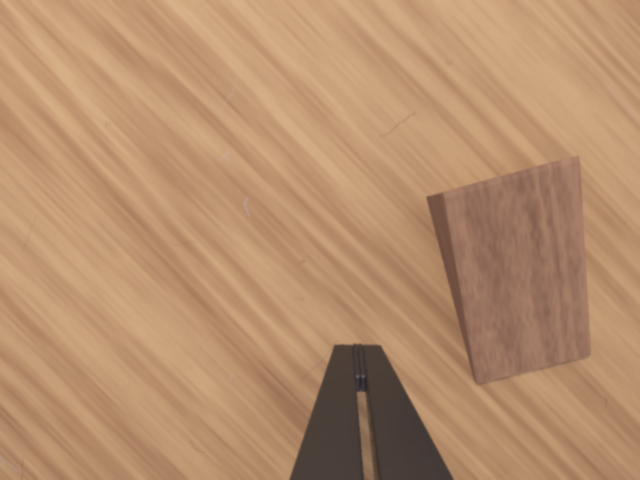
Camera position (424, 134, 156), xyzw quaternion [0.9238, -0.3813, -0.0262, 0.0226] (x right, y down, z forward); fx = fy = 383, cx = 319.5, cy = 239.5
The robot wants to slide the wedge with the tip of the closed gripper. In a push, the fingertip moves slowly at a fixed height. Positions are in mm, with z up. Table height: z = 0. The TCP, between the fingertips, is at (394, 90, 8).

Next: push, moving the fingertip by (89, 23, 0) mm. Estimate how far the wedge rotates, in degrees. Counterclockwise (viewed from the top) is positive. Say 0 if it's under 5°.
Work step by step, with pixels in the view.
The push goes from (357, 350) to (481, 146).
In the view, it goes mostly up.
The center of mass is at (509, 252).
The push's line passes left of the center of mass.
Pushing up, left of the center of mass, turns it clockwise.
Answer: -35

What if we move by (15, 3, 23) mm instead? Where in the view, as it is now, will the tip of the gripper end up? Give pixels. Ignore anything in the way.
(388, 336)

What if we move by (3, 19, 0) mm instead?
(328, 311)

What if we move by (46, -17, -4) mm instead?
(469, 298)

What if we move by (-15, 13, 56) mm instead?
(292, 433)
